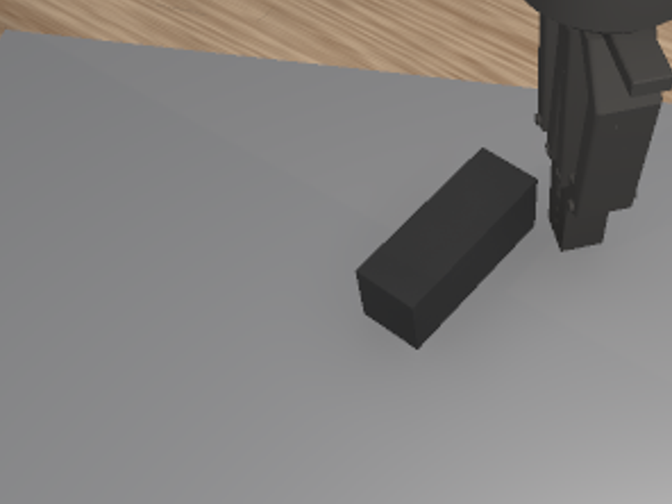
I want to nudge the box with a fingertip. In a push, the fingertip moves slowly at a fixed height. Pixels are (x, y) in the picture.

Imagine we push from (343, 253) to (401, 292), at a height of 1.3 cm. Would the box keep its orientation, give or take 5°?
No

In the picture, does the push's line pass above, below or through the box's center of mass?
Below it

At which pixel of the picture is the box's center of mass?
(450, 246)
